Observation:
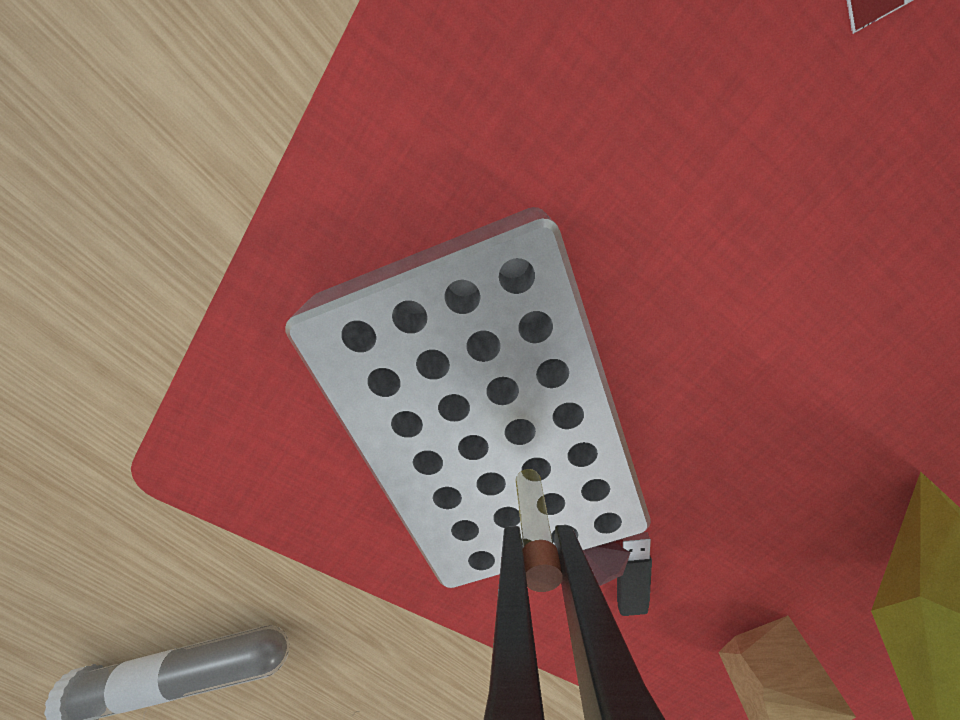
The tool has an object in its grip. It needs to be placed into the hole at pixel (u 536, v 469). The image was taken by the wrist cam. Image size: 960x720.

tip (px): (527, 478)
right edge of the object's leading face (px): (538, 476)
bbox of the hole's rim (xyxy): [521, 457, 551, 481]
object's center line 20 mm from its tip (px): (534, 523)
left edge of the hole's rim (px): (521, 471)
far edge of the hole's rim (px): (538, 481)
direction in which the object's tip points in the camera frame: [-0.02, -0.43, 0.90]
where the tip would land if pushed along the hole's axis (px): (524, 459)
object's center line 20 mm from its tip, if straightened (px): (534, 523)

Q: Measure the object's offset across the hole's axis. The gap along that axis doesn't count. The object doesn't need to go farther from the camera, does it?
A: Yes, it does.

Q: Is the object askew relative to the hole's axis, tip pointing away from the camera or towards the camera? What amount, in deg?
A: 0.0°

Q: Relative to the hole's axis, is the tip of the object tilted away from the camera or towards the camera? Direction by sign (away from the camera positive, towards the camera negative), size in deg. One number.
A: 0.0
